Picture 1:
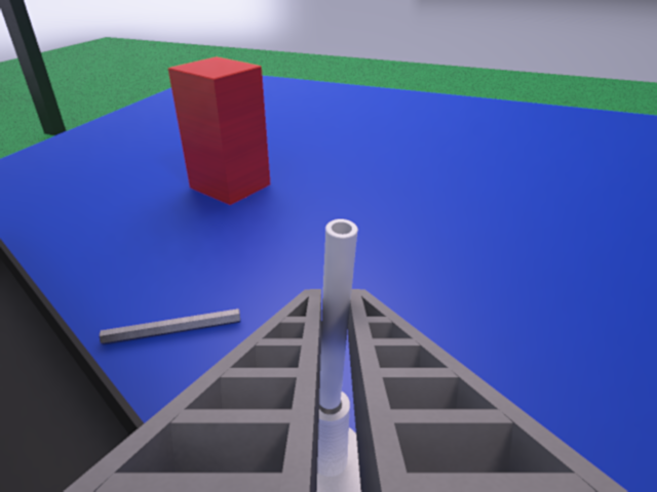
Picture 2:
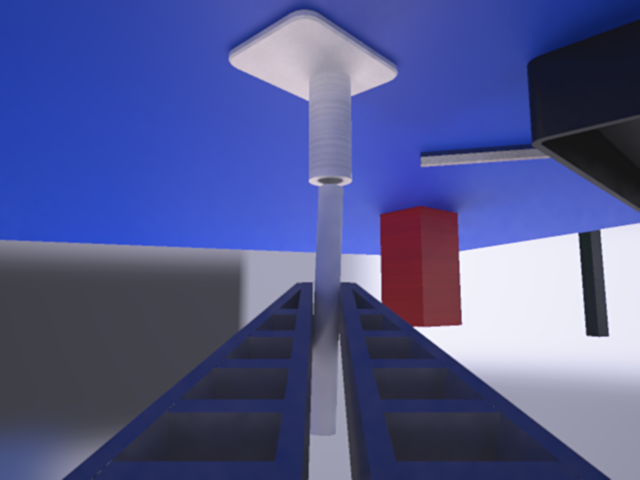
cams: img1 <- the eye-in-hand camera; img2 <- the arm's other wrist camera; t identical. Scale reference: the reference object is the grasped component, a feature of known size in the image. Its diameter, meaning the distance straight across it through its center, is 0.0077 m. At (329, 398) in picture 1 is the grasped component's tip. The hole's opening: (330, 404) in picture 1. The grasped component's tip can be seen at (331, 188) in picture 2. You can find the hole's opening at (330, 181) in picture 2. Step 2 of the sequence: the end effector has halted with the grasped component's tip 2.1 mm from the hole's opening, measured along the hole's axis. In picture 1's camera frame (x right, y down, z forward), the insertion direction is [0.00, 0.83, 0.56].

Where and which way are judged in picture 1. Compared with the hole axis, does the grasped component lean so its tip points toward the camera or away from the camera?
away

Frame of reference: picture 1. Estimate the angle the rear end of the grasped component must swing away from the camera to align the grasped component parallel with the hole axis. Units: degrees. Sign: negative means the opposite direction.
5

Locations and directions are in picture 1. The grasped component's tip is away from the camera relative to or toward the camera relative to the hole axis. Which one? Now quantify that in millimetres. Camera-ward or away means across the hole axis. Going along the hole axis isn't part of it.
away, 1 mm

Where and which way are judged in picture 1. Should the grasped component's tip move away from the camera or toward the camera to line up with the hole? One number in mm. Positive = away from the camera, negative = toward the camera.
-1

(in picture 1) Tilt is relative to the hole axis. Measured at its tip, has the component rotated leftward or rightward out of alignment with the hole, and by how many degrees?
Leftward, 2°

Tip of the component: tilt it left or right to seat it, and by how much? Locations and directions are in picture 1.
Right by 2°

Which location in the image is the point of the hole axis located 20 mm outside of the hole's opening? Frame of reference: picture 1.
(330, 363)

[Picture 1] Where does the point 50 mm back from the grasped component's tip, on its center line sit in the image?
(337, 292)

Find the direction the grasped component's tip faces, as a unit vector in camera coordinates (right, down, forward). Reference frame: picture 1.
[-0.04, 0.78, 0.63]

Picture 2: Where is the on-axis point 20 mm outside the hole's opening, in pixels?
(330, 244)

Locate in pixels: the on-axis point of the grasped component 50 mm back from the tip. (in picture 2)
(324, 353)

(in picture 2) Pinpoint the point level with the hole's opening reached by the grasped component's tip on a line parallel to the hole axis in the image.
(331, 181)

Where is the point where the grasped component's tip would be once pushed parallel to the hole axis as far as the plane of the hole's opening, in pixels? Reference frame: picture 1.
(329, 402)
